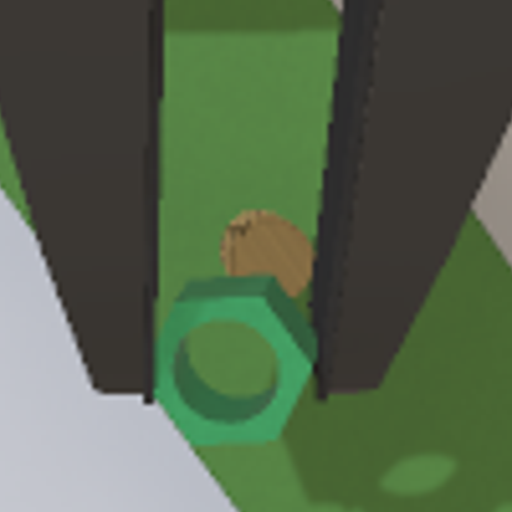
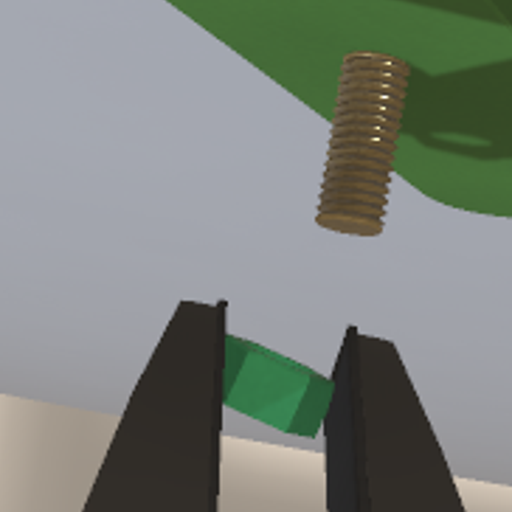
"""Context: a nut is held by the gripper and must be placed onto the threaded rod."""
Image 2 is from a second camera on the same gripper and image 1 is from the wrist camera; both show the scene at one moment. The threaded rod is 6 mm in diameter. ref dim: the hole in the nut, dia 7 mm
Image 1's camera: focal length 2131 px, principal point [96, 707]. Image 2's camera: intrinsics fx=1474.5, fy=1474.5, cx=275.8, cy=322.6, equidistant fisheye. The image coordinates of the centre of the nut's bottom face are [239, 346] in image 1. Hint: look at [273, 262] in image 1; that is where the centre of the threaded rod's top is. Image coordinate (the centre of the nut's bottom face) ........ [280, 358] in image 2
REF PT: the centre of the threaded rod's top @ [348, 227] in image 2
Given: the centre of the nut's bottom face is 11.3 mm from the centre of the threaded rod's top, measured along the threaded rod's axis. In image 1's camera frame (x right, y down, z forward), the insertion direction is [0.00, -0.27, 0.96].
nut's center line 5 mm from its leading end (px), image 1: [226, 371]
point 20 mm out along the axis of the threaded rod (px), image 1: [298, 285]
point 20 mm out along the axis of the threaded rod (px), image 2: [307, 464]
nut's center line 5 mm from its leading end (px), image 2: [256, 411]
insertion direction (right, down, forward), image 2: [0.17, -0.98, 0.13]
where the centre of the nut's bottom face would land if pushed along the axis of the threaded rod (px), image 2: [303, 229]
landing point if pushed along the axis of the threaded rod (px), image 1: [228, 329]

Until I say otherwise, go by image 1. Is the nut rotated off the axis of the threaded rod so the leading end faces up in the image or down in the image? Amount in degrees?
up, 12.2 degrees

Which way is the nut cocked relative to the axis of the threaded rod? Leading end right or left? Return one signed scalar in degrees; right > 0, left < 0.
+12.7

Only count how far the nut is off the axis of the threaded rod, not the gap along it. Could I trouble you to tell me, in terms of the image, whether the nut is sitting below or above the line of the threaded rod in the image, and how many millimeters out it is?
Below, 4.6 mm

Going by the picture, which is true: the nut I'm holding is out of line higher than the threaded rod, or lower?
lower

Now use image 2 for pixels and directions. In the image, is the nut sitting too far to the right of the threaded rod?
No

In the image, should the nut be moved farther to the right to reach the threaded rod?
Yes
